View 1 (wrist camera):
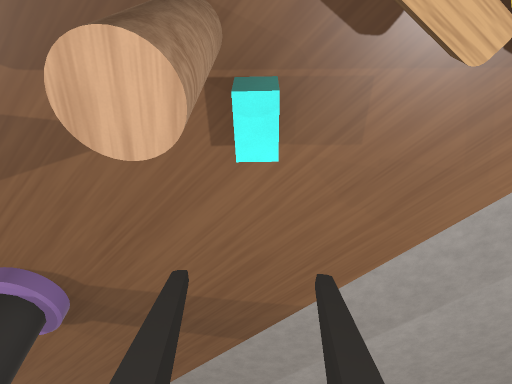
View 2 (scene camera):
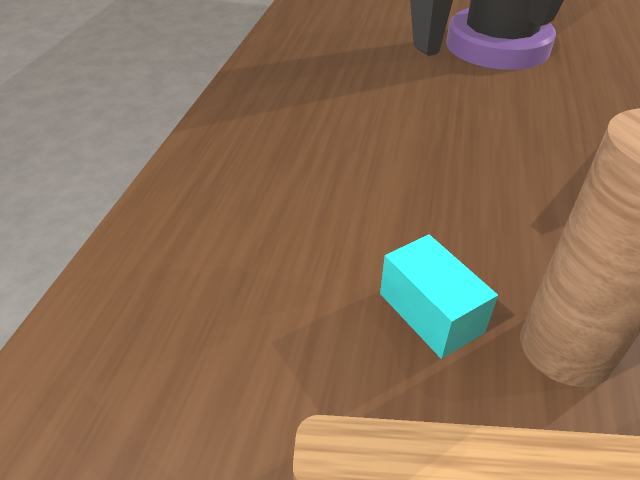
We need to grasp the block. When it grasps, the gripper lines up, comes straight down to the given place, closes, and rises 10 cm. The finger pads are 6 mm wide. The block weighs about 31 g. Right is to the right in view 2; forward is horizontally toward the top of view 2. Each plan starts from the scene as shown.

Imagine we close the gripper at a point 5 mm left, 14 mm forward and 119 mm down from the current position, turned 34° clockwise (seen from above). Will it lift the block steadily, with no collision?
No

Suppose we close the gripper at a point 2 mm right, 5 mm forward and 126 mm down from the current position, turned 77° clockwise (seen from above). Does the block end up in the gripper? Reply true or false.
false

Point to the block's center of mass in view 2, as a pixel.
[435, 294]

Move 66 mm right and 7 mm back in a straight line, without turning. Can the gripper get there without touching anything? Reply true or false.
true

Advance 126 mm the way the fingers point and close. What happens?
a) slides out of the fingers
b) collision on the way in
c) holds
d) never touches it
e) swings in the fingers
c

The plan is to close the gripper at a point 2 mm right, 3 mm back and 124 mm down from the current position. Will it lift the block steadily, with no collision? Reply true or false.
true
